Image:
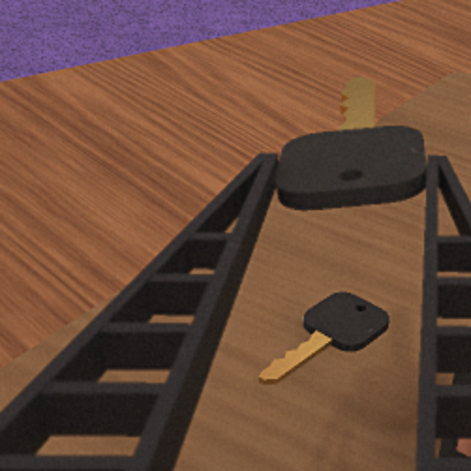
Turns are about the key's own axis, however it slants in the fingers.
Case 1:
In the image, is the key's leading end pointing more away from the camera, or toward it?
away
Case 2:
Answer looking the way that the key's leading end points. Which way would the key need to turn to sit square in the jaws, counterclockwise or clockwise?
clockwise
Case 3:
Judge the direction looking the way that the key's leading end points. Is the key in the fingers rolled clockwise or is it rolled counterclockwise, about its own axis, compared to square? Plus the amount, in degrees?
5.2° counterclockwise
